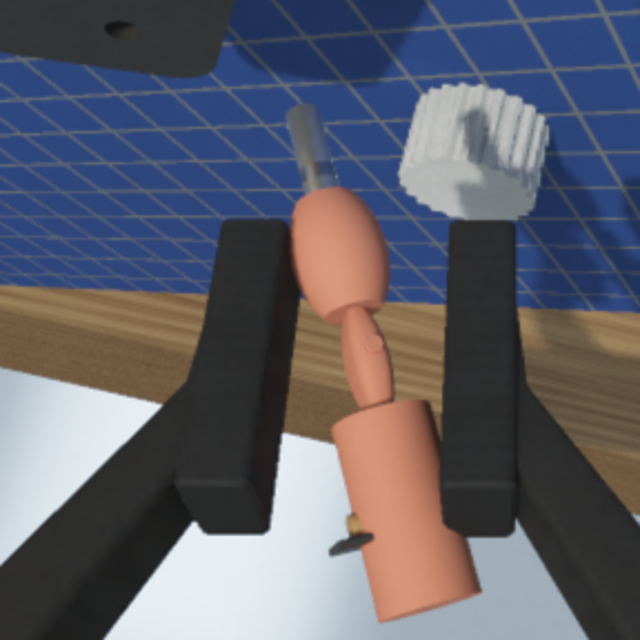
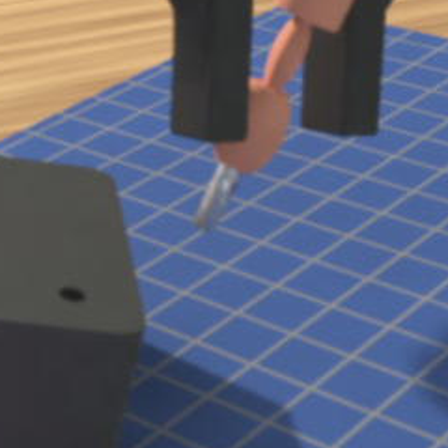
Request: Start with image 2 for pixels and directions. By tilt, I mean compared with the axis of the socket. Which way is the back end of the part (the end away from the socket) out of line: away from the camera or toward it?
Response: Away from the camera
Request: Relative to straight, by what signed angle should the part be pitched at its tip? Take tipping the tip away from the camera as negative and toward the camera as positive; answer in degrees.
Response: -9°
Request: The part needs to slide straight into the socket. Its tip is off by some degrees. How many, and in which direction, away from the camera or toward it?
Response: 9 degrees, toward the camera.
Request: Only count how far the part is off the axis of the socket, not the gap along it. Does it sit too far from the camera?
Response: Yes.
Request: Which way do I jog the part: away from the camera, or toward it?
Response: toward
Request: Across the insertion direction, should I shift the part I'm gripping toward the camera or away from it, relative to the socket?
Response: I should shift it toward the camera.
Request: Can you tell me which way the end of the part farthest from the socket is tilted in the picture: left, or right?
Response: Right
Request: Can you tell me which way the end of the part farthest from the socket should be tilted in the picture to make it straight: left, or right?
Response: Left
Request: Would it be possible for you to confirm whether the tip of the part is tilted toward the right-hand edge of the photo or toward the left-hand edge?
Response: It is tilted toward the left-hand edge.
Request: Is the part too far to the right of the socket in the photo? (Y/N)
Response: Y
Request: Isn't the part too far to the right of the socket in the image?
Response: Yes
